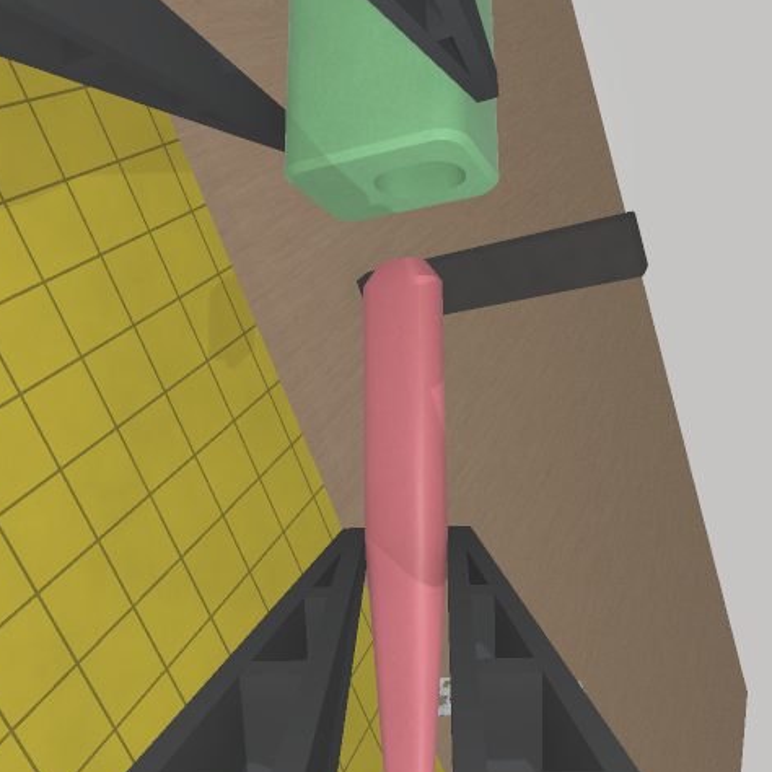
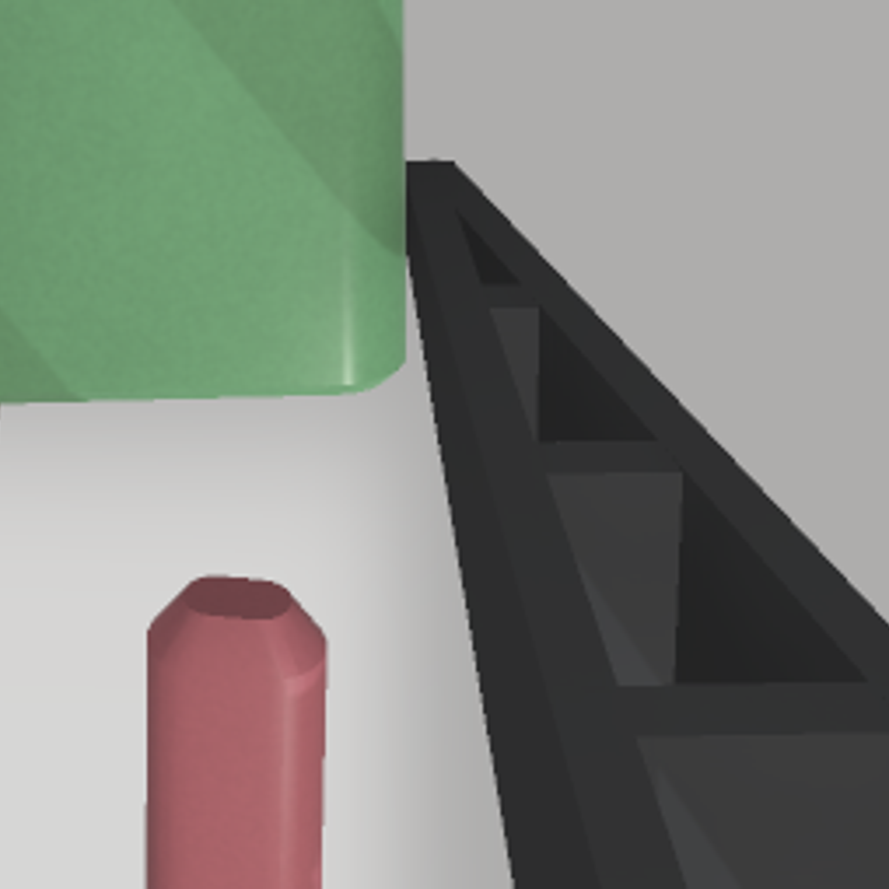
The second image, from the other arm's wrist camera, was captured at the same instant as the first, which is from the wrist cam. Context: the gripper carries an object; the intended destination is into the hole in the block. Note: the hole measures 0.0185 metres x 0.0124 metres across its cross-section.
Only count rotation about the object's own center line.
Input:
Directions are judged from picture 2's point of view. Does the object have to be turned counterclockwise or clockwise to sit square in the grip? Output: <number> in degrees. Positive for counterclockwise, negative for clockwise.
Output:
+31

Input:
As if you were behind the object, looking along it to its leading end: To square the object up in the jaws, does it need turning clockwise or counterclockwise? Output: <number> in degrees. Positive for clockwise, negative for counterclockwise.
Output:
+31

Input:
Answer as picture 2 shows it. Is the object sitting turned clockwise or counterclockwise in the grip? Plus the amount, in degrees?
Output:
31° clockwise

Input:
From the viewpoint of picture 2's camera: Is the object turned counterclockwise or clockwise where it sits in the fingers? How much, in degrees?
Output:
31° clockwise
